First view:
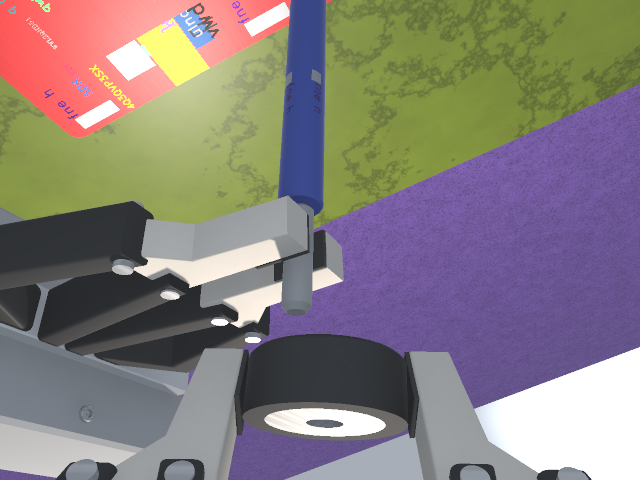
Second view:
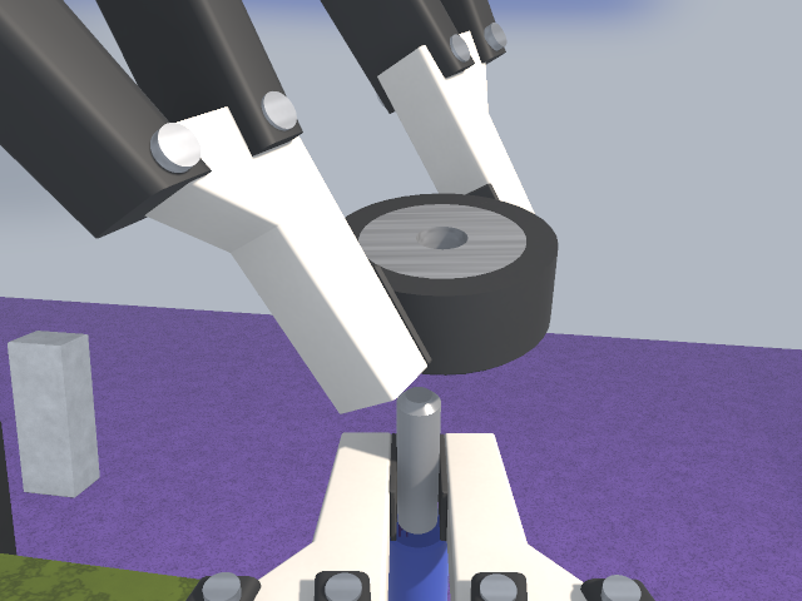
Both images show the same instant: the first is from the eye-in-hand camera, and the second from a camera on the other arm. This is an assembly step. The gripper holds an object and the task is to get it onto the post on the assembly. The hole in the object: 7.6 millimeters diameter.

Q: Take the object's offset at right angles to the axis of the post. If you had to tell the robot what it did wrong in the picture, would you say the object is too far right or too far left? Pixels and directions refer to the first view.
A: I'd say it's too far right.
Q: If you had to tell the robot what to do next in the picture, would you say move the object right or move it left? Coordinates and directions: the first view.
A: I'd say move it left.
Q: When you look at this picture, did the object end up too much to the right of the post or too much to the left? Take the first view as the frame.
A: right
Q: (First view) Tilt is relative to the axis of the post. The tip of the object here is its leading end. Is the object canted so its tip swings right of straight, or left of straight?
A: Right
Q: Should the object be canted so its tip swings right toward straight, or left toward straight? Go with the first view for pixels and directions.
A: Left
